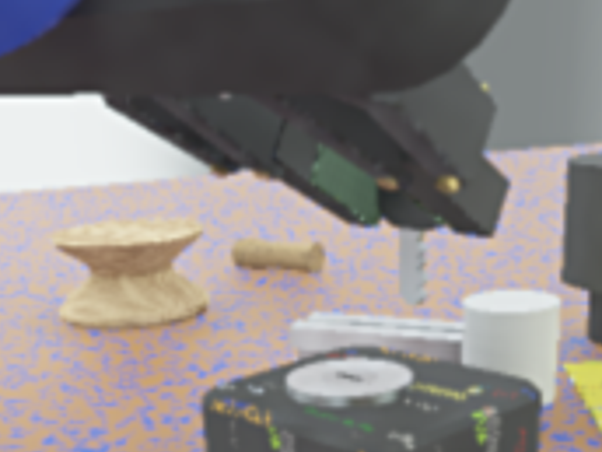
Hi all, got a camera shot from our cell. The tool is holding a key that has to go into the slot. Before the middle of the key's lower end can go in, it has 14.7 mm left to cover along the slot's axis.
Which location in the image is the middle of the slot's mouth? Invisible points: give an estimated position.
(349, 377)

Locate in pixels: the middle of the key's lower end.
(414, 304)

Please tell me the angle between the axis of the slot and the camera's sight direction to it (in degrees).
73 degrees

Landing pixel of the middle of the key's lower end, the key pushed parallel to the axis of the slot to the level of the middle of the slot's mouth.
(413, 361)

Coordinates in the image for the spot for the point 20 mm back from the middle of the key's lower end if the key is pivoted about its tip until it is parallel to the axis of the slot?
(414, 224)

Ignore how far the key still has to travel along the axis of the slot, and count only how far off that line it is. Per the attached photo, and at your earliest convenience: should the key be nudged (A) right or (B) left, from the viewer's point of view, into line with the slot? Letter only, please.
B

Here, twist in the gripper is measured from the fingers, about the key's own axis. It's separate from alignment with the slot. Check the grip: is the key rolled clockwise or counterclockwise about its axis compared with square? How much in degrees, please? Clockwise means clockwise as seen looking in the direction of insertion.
Hard to tell from this view: somewhere between 32 degrees clockwise and 17 degrees counterclockwise. A closer look or another angle would help.

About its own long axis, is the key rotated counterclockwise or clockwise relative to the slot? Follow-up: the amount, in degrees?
Hard to tell from this view: probably between 19 degrees clockwise and 30 degrees counterclockwise. A closer look or another angle would help.

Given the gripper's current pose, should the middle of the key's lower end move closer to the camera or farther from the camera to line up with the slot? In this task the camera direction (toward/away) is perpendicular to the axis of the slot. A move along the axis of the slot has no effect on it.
Closer

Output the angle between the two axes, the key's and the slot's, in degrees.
1 degree
